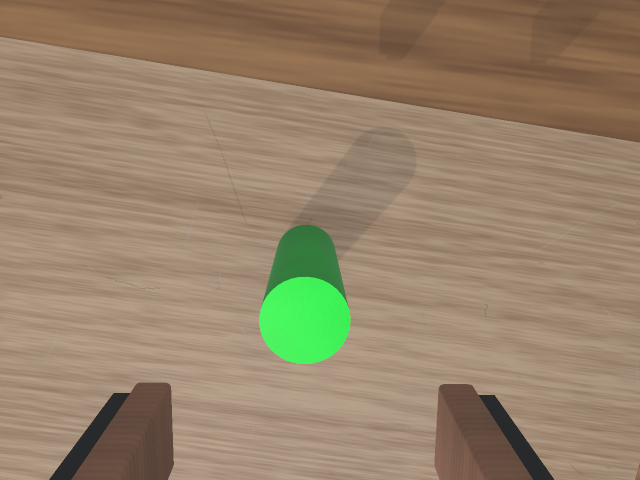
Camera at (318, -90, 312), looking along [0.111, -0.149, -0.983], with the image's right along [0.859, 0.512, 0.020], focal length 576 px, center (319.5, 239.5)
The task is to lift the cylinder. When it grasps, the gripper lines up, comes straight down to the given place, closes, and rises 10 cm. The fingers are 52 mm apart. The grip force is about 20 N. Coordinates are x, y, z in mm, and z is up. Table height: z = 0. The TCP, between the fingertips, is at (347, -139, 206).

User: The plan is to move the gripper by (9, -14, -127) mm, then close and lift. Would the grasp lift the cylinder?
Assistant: Yes

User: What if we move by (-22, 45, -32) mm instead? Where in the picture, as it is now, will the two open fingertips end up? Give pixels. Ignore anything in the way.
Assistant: (214, 160) and (433, 163)
